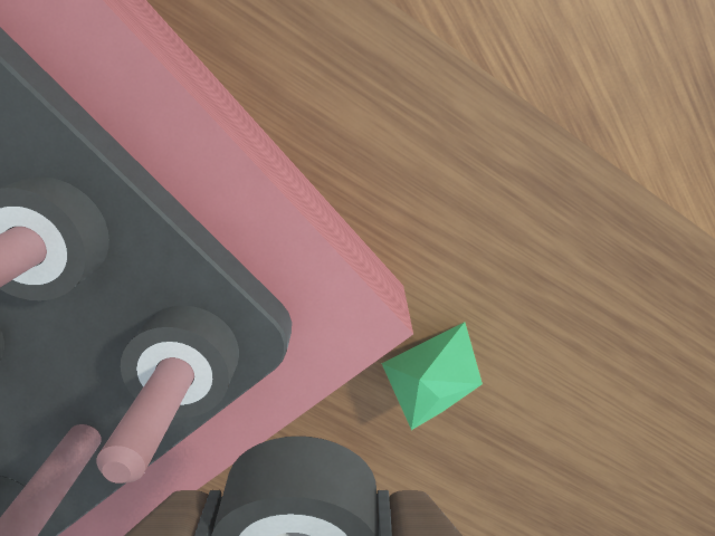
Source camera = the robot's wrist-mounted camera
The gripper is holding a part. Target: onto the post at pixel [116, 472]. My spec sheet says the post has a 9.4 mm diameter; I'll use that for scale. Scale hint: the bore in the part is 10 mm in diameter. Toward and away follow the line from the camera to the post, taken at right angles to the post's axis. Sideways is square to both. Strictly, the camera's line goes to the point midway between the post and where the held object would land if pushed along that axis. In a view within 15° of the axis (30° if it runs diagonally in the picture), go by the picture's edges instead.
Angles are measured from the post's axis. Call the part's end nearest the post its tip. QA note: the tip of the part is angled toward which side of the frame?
Left

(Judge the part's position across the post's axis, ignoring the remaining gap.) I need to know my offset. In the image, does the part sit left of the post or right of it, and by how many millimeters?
Right of it, 33.5 mm

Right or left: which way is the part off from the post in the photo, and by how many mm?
Right, 33.5 mm

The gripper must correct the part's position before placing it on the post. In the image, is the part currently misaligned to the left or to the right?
To the right

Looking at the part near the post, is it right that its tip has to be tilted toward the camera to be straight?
No

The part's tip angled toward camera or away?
toward

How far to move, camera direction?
13.8 mm away from the camera.

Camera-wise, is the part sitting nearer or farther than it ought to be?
nearer

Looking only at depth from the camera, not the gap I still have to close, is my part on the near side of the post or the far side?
It's on the near side.
